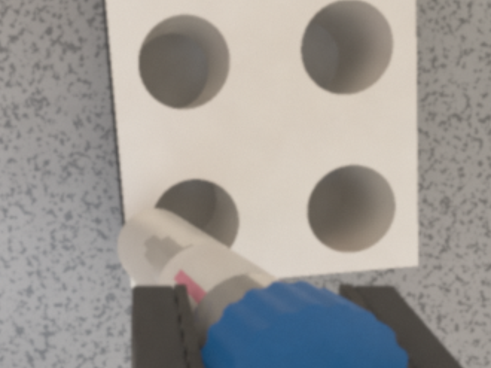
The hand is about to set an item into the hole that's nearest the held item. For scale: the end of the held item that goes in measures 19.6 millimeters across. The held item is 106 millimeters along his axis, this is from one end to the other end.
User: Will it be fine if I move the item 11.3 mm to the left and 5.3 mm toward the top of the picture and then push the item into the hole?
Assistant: Not yet. That move goes the wrong way. Swing the item's tail end 8° to the left, pivoting on its tip. Shift the item 11.3 mm to the right and 5.3 mm toward the top of the picture. Then guide it straight in.
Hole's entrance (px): [195, 223]
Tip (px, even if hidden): [153, 245]
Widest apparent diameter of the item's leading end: 67 px
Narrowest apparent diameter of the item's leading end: 64 px
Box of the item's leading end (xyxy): [120, 211, 186, 278]
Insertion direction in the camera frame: [0.00, -0.20, 0.98]
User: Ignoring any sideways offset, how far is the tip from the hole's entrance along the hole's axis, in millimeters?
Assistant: Can't tell exactly when looking along the axis: about 0 to 14 mm. A side view would help.
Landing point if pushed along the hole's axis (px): [152, 242]
